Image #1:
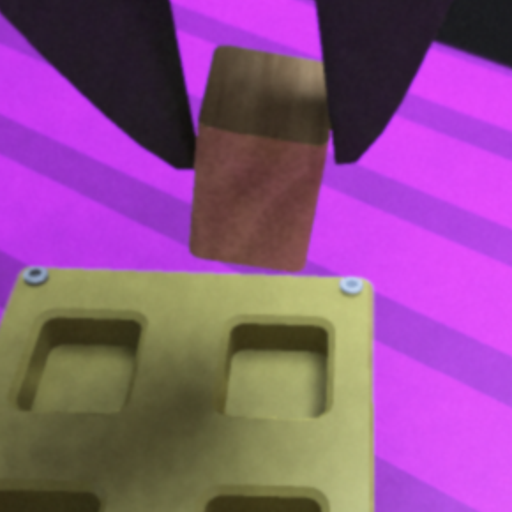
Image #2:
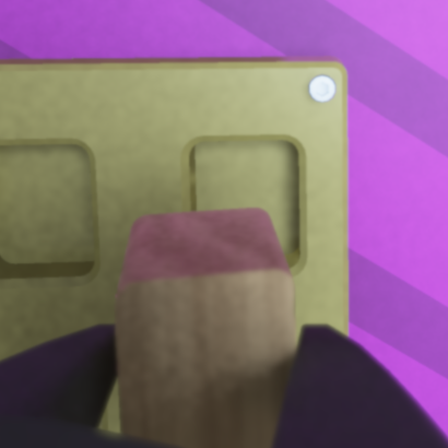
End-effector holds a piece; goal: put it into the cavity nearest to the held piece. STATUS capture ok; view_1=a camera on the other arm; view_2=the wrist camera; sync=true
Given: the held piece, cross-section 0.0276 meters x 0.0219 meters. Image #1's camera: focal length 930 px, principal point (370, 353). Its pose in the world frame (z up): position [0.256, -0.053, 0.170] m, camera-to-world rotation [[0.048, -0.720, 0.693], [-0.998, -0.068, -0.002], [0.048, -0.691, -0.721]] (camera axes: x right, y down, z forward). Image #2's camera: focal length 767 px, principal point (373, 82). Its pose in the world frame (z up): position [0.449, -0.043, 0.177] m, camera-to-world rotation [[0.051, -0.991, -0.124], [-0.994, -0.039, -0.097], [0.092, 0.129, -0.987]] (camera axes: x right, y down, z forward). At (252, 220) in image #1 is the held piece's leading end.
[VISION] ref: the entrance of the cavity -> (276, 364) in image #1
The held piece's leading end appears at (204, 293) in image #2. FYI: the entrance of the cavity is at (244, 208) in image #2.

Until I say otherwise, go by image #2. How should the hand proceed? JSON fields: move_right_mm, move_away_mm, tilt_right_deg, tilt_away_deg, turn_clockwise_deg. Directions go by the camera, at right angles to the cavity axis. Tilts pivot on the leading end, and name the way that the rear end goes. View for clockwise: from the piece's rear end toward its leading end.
{"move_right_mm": 2.9, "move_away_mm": -2.2, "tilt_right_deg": -8, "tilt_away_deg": 2, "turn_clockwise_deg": 0}
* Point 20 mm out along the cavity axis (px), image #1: (273, 300)
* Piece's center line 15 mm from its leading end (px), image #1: (261, 156)
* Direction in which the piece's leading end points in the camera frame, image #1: [-0.19, 0.68, 0.71]
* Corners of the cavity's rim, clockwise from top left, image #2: (187, 143), (298, 141), (300, 271), (191, 275)
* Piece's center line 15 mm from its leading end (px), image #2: (206, 334)
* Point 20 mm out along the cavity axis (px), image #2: (237, 239)
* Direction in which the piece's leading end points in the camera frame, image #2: [-0.24, -0.12, 0.96]
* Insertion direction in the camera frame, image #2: [-0.09, -0.13, 0.99]
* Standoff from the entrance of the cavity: 42 mm
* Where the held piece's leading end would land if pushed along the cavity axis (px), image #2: (229, 215)
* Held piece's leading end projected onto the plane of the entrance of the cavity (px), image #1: (260, 367)
